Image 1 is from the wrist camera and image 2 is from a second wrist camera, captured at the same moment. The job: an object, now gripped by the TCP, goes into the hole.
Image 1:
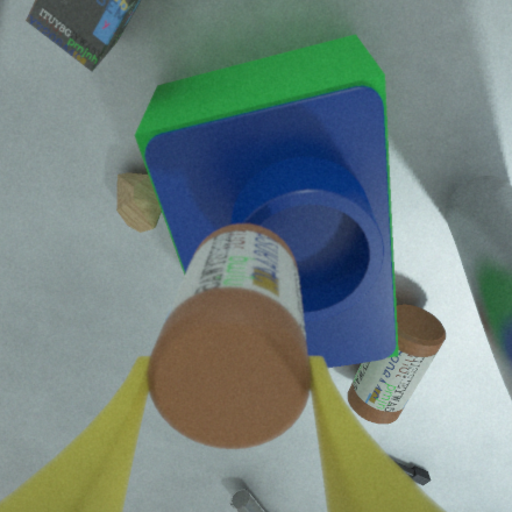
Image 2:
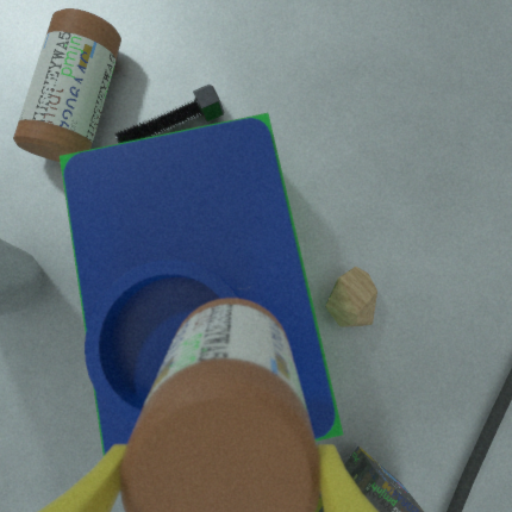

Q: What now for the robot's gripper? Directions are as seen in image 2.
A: Swing the object's tail end 2.4° to the left and 13.9° toward the top of the picture, pivoting on its leading end. Shift the object 20 mm to the left. Then guide it straight in.
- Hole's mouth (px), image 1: [305, 262]
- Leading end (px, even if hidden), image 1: [243, 274]
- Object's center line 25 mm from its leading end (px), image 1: [239, 306]
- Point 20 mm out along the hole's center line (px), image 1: [311, 298]
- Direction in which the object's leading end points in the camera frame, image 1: [0.07, -0.45, 0.89]
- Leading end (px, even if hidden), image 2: [231, 354]
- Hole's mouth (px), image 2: [167, 342]
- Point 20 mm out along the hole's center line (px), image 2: [153, 346]
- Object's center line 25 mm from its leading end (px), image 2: [228, 387]
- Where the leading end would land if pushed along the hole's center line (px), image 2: [233, 351]
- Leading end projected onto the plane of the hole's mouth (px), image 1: [244, 256]
